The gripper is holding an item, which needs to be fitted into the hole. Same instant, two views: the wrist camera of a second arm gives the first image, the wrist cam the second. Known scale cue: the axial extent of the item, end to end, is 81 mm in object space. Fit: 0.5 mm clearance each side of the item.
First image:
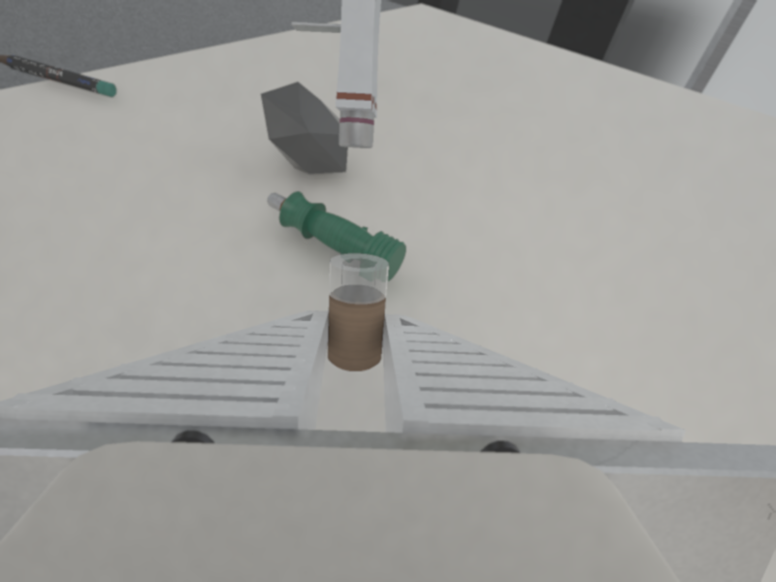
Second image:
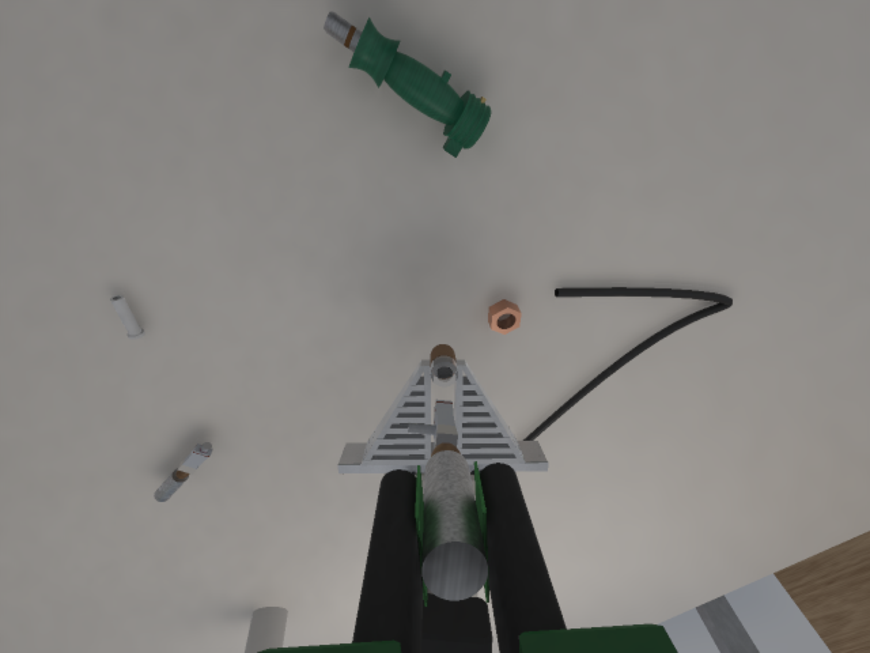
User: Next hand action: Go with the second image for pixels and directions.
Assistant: Swing the item's back end 8.7° away from the viewer, pivoting on its tip. Move the item 2.1 mm to the right and 3.7 mm toward the viewer. Then push it straight in.
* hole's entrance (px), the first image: (359, 262)
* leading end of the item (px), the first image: (355, 146)
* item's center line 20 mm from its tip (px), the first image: (360, 32)
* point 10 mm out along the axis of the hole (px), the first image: (361, 216)
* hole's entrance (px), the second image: (444, 374)
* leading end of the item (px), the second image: (442, 409)
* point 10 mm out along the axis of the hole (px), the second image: (445, 384)
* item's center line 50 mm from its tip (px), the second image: (447, 478)
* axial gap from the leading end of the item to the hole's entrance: 24.3 mm
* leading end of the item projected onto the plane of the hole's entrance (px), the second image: (440, 382)
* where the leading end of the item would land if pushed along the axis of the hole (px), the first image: (350, 267)
